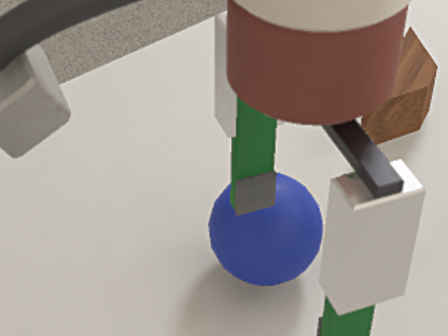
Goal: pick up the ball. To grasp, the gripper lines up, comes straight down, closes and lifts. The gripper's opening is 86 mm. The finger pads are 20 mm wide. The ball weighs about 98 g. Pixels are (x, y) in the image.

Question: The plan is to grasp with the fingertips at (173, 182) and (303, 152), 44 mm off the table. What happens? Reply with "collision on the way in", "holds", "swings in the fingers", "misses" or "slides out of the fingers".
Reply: misses
